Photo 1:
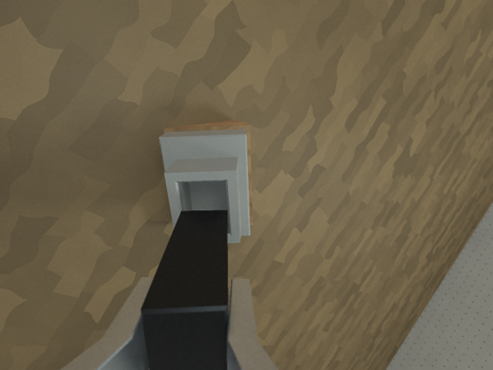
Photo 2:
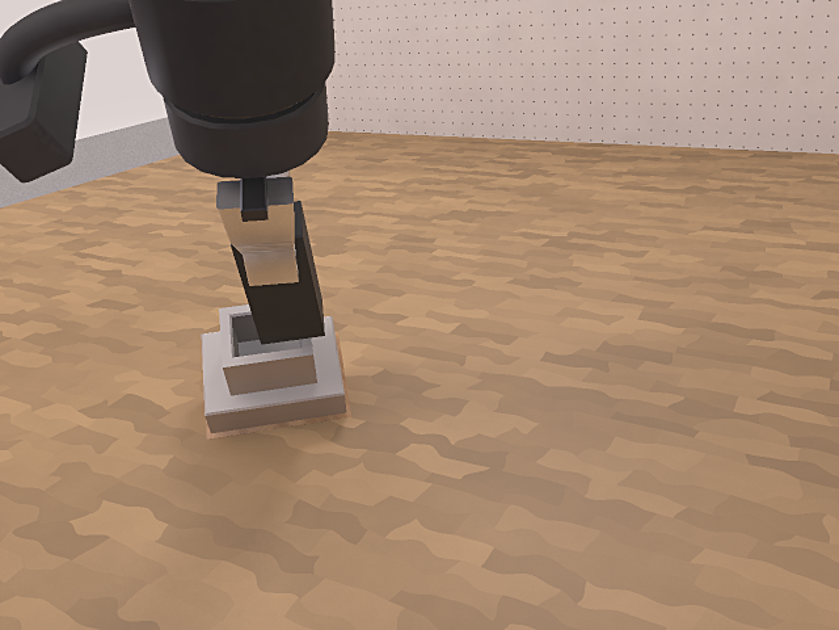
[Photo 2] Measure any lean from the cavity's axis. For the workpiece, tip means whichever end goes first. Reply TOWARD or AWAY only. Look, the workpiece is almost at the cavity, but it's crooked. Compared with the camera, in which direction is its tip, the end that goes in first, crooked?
TOWARD
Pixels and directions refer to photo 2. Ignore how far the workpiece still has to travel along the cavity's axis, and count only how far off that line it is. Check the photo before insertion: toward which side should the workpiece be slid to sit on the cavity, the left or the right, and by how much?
The left, 14 mm
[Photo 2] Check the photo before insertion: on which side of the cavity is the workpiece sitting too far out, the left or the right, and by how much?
The right, 14 mm
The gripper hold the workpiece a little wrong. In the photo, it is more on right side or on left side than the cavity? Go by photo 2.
Right side
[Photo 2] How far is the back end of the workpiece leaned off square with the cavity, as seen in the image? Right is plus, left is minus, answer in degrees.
-3°
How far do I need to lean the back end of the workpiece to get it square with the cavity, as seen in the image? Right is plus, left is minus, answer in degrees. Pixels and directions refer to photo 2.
3°
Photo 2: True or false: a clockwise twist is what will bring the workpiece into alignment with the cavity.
False
